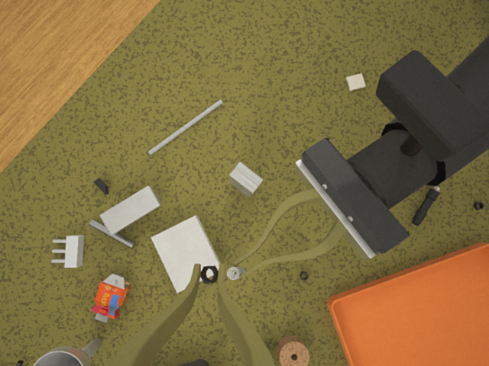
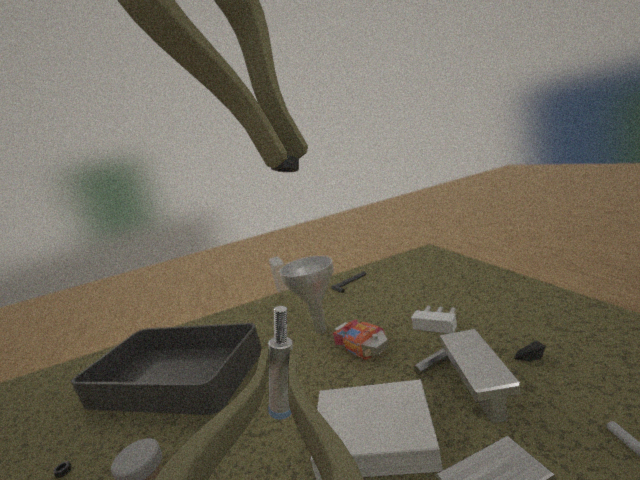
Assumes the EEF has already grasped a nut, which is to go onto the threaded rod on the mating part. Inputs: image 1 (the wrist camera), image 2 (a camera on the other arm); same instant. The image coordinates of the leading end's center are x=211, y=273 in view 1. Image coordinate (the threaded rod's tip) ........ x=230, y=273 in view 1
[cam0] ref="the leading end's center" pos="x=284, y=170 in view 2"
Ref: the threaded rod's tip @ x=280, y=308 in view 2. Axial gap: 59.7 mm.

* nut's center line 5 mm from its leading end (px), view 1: x=208, y=274
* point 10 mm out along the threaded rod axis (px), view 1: x=228, y=273
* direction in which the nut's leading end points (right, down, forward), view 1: [0.32, 0.16, 0.93]
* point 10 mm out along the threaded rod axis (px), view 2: x=280, y=287
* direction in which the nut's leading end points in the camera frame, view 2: [-0.05, 1.00, 0.06]
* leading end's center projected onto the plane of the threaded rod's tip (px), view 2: x=284, y=307
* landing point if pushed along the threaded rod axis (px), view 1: x=228, y=272

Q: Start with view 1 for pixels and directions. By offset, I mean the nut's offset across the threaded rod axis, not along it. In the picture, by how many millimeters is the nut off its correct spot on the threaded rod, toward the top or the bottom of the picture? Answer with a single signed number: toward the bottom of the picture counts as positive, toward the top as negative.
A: -0.9 mm

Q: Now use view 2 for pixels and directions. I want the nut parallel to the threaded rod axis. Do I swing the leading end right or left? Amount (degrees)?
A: 2.4° right
